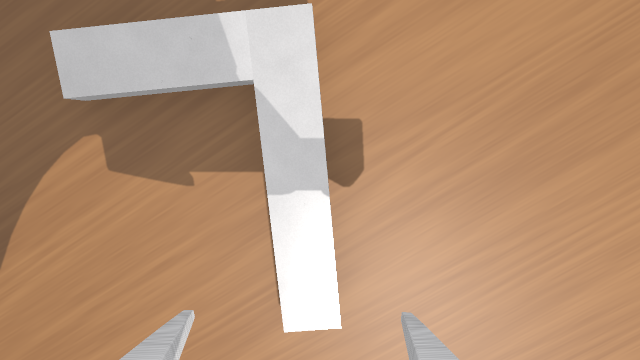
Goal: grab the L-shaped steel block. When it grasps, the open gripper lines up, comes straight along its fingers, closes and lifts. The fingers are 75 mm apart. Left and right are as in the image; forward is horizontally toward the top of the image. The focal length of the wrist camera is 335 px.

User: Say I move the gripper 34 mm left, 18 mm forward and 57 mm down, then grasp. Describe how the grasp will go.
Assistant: A finger hits the L-shaped steel block on the way in.
